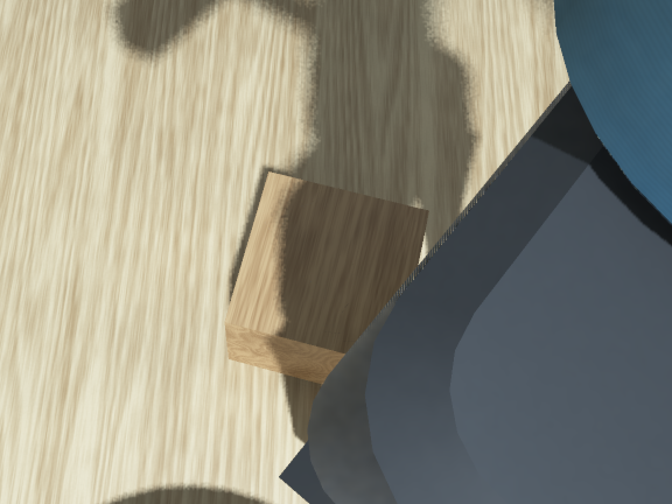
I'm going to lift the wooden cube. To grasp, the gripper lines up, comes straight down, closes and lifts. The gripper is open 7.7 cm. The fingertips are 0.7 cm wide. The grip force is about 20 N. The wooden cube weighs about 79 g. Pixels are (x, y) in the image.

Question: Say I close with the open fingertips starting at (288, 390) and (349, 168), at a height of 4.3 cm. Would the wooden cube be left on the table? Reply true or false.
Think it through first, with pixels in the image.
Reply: Way in: clear.
The fingers overlap it by 0.8 cm from their tips.
Width at the pads: 5.0 cm
Once gripped, the pads press on it head-on.
Weight: about 79 g
Center of mass: (317, 293), 0.2 cm horizontally from the middle of where it's gripped
The pads can hold that.
Answer: false
